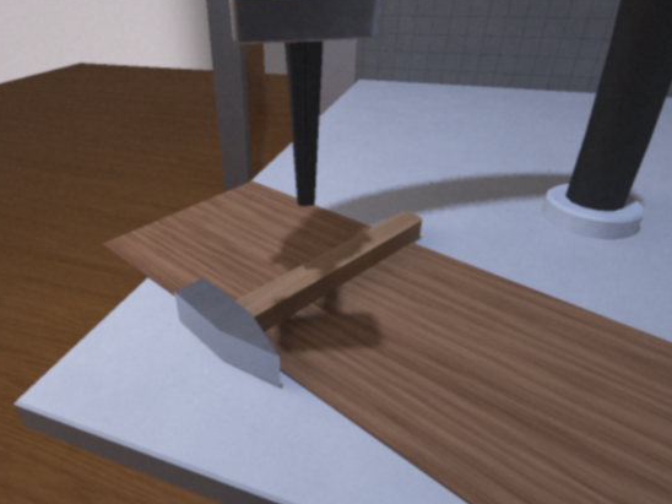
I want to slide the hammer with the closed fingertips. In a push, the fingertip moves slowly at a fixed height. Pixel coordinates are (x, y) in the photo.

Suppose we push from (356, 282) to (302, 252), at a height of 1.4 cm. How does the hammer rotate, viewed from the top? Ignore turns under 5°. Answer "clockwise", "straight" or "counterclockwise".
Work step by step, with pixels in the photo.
In the photo, it goes mostly left.
The center of mass is at (239, 315).
The push's line passes above the center of mass.
Pushing left, above the center of mass, turns it counterclockwise.
Answer: counterclockwise
